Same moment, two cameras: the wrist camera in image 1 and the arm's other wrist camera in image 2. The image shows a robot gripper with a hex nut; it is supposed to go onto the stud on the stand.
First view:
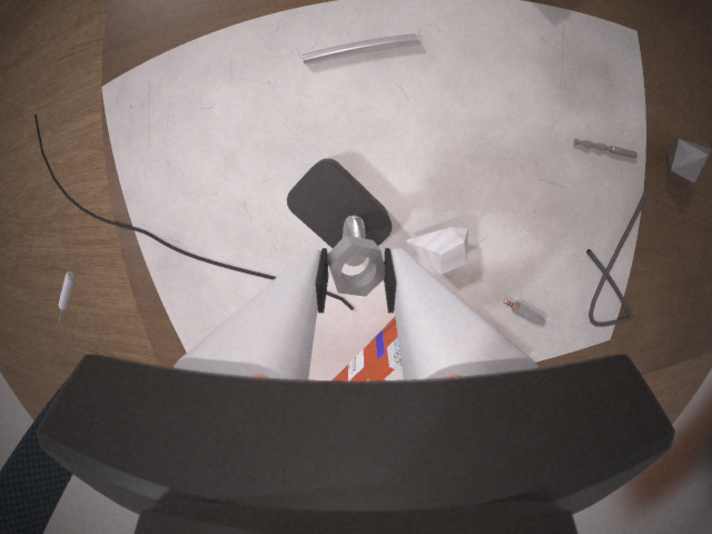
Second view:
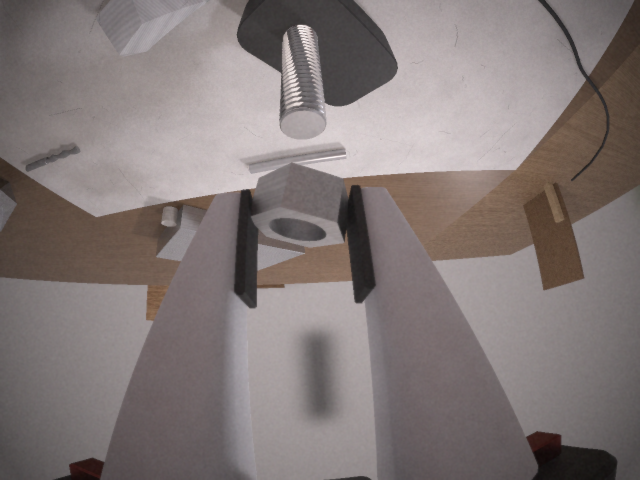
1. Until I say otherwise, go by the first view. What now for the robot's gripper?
Swing the hex nut's tail end 13° left, pivoting on its leading end. Shift the hex nut 4 mm to the far side. Then guide it straight on.
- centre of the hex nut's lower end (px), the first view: (353, 260)
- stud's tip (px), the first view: (353, 254)
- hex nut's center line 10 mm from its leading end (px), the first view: (358, 271)
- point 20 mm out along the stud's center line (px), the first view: (353, 275)
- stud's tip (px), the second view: (303, 126)
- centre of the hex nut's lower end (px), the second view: (305, 189)
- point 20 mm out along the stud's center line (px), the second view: (305, 197)
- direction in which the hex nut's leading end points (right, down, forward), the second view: [0.16, -0.93, 0.33]
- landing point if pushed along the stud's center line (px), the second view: (303, 136)
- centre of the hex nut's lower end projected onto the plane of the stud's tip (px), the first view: (353, 245)
